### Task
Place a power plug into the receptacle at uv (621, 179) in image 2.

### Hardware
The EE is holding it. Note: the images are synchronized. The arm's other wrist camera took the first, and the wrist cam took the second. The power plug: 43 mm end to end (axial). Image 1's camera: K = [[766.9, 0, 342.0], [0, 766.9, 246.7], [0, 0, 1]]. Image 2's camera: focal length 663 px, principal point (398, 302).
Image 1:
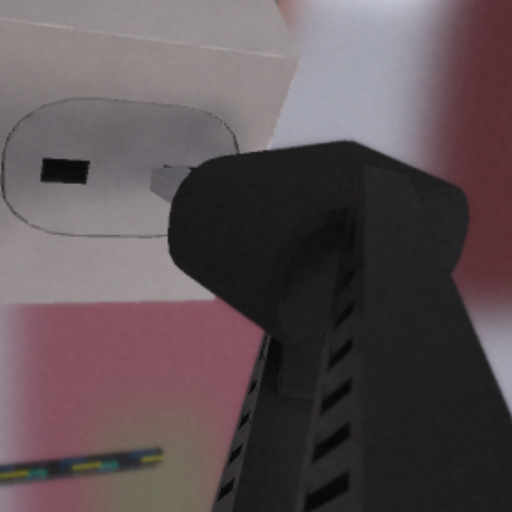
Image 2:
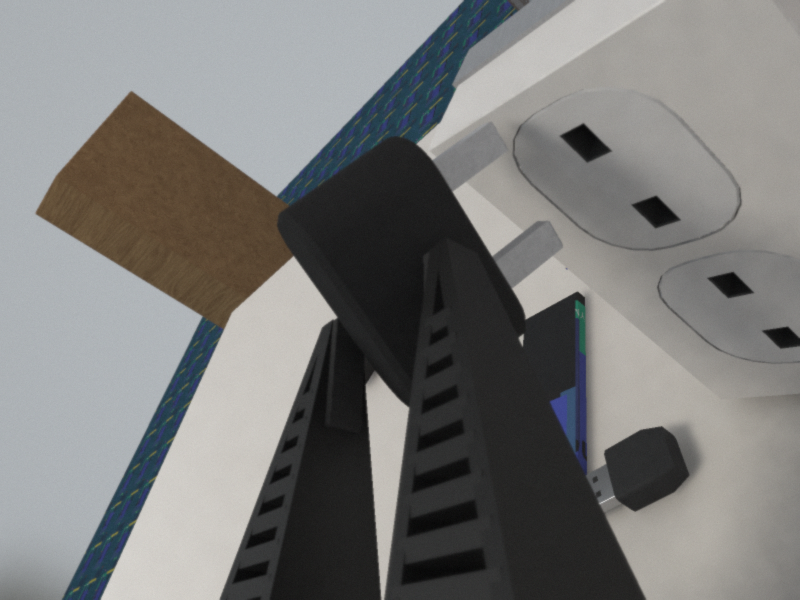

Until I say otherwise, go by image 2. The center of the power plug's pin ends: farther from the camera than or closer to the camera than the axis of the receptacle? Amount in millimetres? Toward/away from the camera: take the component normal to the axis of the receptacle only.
0 mm
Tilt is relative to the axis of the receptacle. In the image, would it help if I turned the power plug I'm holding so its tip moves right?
No
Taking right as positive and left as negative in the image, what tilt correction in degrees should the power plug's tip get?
-29°
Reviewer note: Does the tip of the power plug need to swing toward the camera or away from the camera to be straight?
The tip needs to swing 5° away from the camera.
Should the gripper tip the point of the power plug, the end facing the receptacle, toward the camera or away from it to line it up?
Away from it
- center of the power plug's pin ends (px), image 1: (215, 169)
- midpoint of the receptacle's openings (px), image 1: (125, 174)
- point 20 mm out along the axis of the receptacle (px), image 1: (139, 250)
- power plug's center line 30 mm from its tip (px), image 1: (325, 230)
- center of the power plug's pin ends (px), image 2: (524, 185)
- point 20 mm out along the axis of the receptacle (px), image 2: (598, 260)
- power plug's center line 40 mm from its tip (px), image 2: (362, 309)
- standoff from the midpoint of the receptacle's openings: 9 mm
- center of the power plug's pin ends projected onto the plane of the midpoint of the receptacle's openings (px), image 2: (536, 153)
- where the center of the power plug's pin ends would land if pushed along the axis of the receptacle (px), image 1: (206, 139)
